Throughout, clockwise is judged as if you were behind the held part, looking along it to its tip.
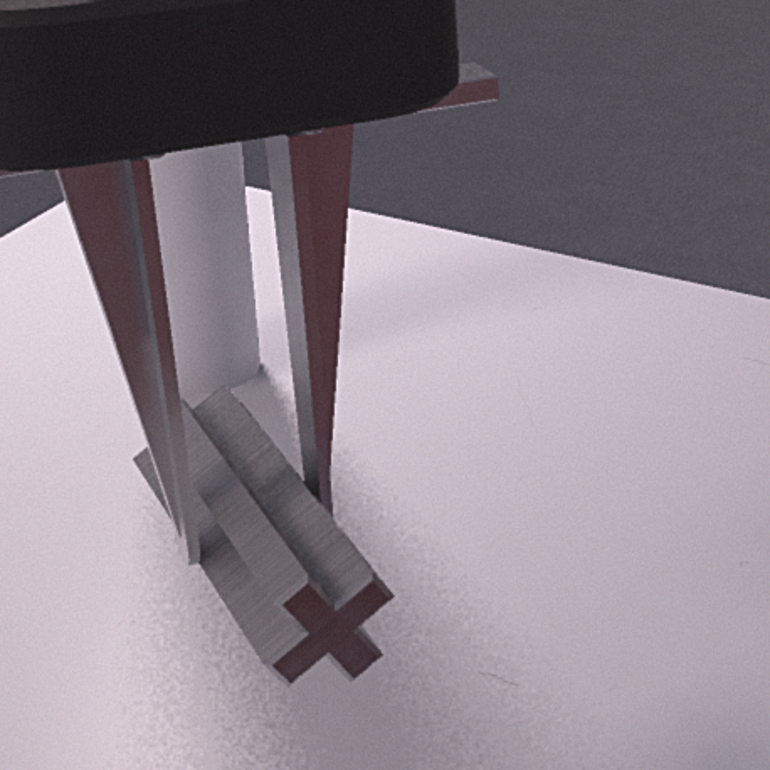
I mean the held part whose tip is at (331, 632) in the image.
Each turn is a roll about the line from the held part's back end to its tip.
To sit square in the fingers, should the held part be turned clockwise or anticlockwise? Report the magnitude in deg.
Anticlockwise, 31°

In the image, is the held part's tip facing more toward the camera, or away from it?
Toward
